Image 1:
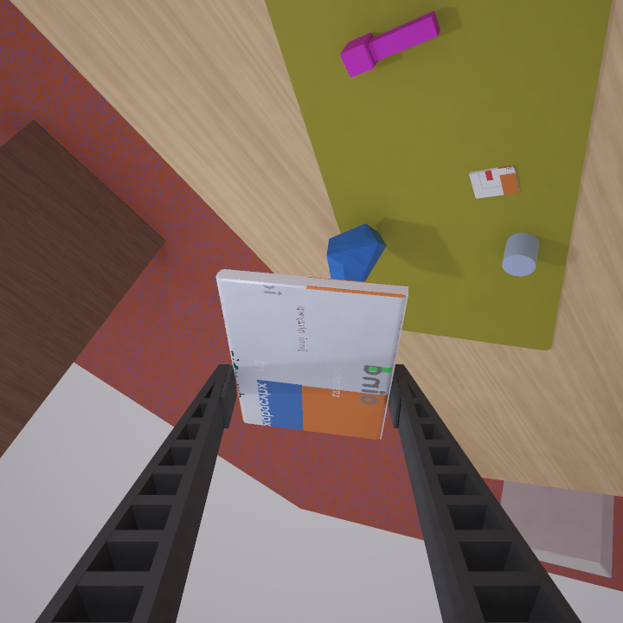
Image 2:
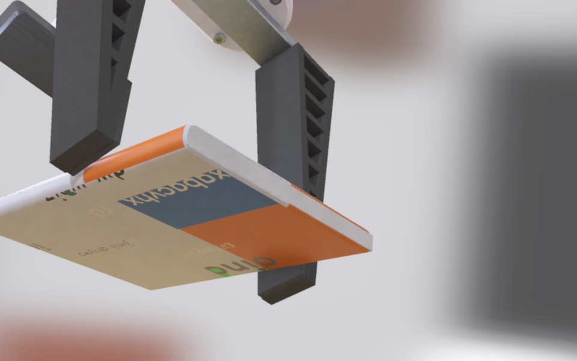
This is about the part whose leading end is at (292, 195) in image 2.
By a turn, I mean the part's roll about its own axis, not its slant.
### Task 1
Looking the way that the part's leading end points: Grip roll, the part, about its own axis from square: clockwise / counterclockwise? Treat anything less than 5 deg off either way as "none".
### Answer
clockwise
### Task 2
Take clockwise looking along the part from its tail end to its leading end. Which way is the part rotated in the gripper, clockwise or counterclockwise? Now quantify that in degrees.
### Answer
8 deg clockwise
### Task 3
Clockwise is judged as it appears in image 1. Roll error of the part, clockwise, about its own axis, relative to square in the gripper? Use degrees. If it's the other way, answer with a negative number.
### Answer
8
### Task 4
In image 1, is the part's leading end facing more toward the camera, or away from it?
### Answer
away
